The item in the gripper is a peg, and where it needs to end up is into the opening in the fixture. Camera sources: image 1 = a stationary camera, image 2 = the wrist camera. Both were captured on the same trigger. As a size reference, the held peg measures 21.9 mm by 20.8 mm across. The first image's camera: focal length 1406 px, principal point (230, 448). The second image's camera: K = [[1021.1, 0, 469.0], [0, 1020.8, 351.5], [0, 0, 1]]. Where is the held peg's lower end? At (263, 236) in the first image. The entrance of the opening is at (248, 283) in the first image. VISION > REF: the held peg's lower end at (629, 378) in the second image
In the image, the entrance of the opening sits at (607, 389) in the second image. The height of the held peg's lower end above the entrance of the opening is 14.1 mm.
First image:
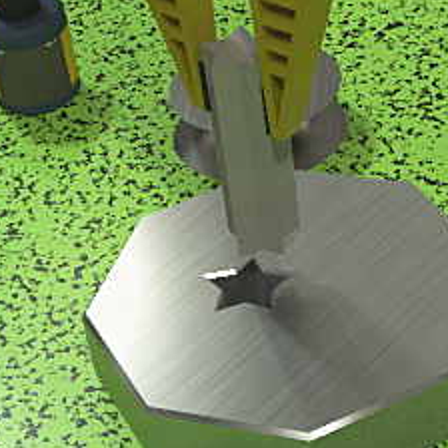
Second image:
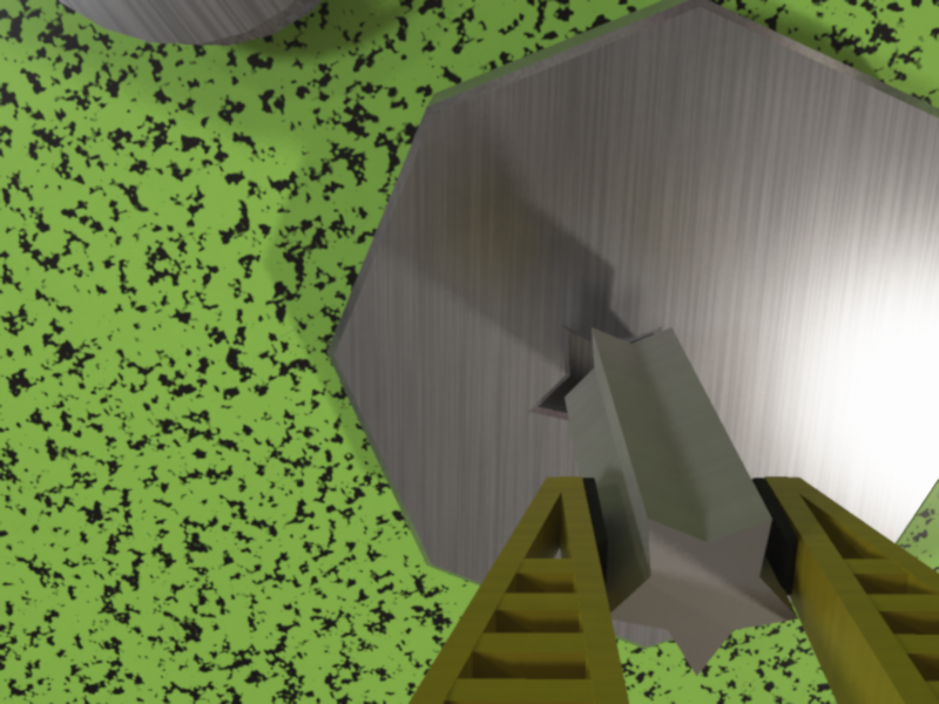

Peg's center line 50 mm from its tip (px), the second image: (680, 524)
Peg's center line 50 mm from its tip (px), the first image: (245, 95)
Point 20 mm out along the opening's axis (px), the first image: (241, 232)
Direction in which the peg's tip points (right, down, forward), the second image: [0.02, -0.34, 0.94]
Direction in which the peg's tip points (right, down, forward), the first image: [0.12, 0.67, 0.73]
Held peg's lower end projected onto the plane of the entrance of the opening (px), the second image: (619, 351)
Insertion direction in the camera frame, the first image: [0.11, 0.68, 0.73]
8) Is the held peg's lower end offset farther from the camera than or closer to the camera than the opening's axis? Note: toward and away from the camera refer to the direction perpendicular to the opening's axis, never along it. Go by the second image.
Closer
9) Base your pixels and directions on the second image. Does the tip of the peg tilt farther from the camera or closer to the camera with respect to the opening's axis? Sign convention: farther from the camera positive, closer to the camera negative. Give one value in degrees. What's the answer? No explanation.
-1
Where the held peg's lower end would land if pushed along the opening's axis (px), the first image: (268, 272)
